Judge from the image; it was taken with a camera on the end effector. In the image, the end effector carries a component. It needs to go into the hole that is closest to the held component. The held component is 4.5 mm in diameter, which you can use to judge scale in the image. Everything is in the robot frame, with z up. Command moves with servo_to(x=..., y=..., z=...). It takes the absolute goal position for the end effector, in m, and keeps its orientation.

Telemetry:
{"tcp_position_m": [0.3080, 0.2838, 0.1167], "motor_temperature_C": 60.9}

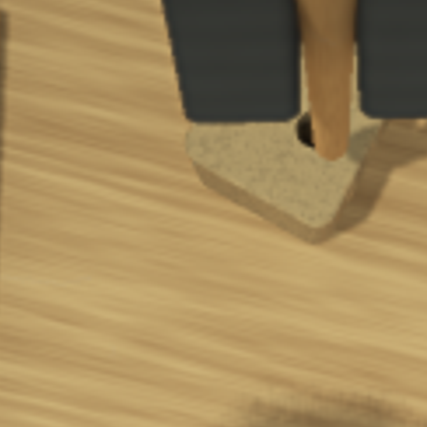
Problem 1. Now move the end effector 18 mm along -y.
servo_to(x=0.3080, y=0.2658, z=0.1167)

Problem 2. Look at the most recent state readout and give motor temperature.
60.9 C
